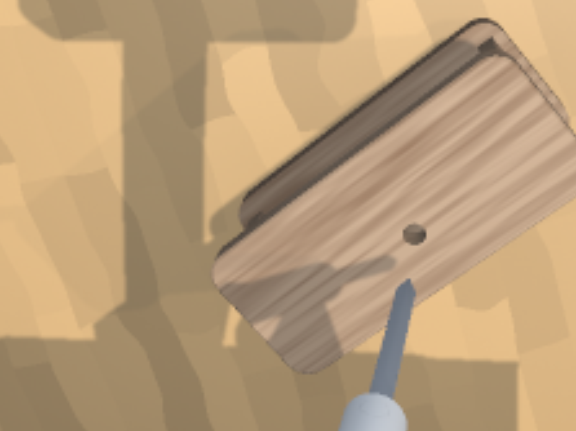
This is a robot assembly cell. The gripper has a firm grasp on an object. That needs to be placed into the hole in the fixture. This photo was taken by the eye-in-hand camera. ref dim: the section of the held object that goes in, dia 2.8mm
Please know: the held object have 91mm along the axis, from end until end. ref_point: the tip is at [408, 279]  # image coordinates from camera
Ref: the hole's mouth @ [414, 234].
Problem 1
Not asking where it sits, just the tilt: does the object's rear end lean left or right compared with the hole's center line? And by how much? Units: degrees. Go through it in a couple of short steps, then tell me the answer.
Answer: Tip at [408, 279]
30 mm back along its center line: [380, 396]
If it were straight, that would be at [406, 408]
The difference has a component of 26.1 px left
At about 8.84 px/mm, that's 26.1 / 8.84 = 3.0 mm
Its rear end leans asin(3.0 / 30) = 6° that way, so its tip points right
Answer: Left, 6°

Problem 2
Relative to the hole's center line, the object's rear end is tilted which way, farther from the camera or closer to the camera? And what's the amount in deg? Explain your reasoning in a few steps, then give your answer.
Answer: Tip at [408, 279]
30 mm back along its center line: [380, 396]
If it were straight, that would be at [406, 408]
The difference has a component of 10.7 px closer to the camera
At about 7.59 px/mm, that's 10.7 / 7.59 = 1.4 mm
Its rear end leans asin(1.4 / 30) = 3° that way, so its tip points farther from the camera
Answer: Closer, 3°

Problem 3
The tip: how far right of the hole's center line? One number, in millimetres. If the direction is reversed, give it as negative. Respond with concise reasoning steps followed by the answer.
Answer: Tip at [408, 279], hole at [414, 234]
Gap along the axis ≈ 8.8 mm
Pushed straight in, it lands at [409, 252]
Its miss has a component of 4.9 px left
Scale that way ≈ 6.47 px/mm
Offset = 4.9 / 6.47 = 0.8 mm
Answer: -0.8

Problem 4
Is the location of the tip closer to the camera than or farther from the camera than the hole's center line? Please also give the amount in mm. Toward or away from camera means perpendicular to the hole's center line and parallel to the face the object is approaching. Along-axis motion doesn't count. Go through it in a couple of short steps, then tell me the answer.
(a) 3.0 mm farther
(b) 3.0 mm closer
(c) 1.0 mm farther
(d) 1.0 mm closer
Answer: Tip at [408, 279], hole at [414, 234]
Gap along the axis ≈ 8.8 mm
Pushed straight in, it lands at [409, 252]
Its miss has a component of 17.8 px farther from the camera
Scale that way ≈ 5.87 px/mm
Offset = 17.8 / 5.87 = 3.0 mm
Answer: a

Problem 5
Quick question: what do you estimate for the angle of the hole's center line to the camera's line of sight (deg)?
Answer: 26°

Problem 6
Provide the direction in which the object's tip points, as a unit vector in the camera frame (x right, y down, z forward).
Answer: [0.19, -0.23, 0.96]

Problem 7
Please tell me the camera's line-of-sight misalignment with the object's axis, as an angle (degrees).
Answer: 26°
